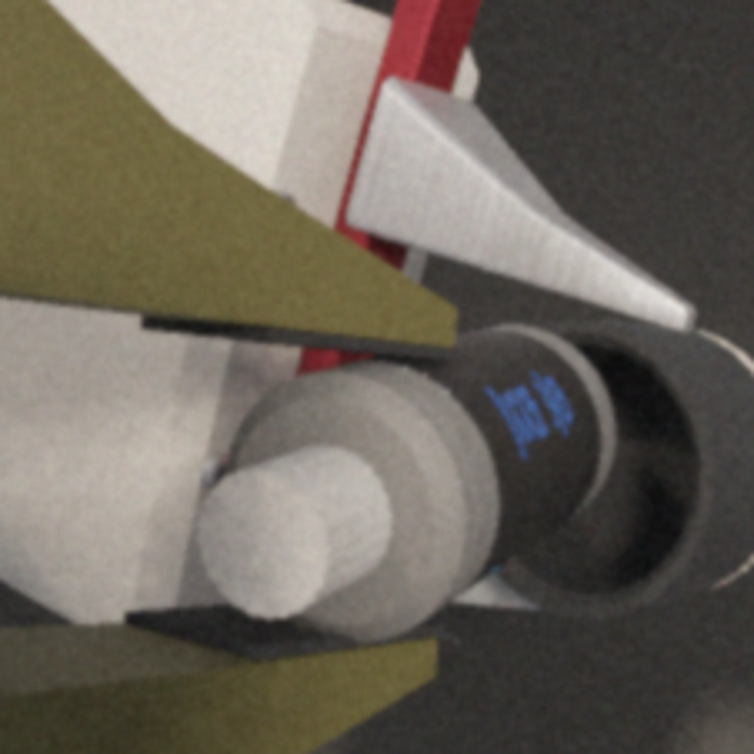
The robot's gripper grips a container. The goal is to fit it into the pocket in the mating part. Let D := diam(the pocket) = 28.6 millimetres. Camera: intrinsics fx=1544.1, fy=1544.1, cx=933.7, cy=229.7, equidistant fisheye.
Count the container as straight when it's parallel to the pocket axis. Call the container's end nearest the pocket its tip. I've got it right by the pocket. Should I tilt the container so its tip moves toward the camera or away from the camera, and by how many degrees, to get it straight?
Tip toward the camera, 12°

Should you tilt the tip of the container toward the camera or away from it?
toward

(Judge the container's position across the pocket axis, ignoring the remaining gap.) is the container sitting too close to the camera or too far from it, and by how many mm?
too far from the camera, 5.3 mm

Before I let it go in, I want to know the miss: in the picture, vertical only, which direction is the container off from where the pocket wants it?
Up

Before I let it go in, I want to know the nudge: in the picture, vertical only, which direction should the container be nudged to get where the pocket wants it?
Down

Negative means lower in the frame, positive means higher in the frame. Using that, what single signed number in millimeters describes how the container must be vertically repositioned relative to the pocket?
-5.3 mm

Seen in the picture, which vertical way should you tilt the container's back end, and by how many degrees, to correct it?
Up, 8°
